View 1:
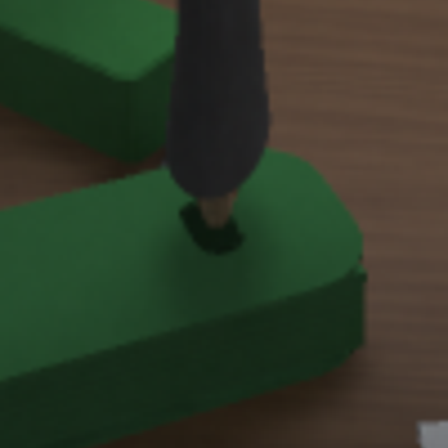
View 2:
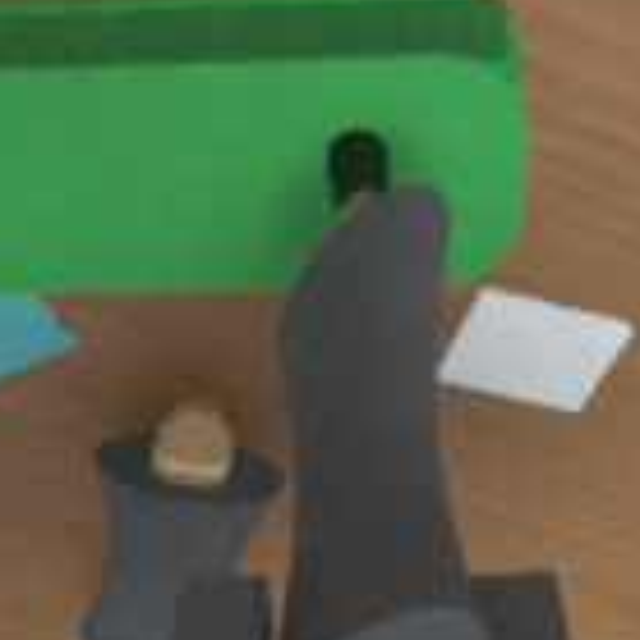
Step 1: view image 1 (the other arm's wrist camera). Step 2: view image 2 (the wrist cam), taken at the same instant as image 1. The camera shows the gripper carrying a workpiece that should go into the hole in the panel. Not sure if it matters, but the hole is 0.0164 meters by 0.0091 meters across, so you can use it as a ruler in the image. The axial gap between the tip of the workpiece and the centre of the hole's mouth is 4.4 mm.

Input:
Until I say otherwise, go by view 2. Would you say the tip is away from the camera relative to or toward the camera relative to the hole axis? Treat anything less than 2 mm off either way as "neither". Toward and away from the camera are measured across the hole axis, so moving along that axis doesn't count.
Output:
Away
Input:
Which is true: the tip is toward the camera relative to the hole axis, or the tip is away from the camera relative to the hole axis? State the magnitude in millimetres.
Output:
2.7 mm away
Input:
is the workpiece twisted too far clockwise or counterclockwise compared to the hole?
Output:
clockwise
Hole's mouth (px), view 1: x=211, y=225
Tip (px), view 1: x=217, y=214
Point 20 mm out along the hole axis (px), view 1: x=209, y=135
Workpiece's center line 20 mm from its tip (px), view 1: x=218, y=121
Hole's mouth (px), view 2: x=357, y=175
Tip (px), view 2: x=358, y=208
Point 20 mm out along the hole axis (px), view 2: x=355, y=262
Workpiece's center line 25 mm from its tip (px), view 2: x=360, y=321
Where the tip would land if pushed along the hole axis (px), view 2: x=359, y=189
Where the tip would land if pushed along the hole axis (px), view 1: x=217, y=234
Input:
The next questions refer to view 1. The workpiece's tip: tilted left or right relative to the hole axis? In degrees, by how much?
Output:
1° left
